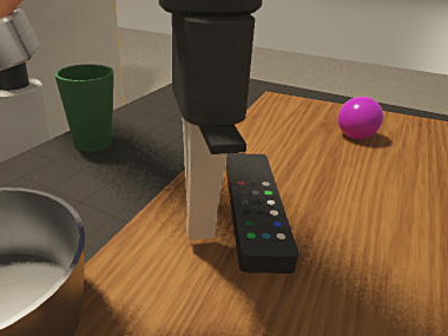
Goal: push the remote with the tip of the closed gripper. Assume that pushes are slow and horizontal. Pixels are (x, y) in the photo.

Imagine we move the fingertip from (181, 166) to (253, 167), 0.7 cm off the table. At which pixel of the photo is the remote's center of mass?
(255, 202)

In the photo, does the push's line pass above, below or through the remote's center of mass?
Above it

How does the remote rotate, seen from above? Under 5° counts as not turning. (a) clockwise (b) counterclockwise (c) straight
a
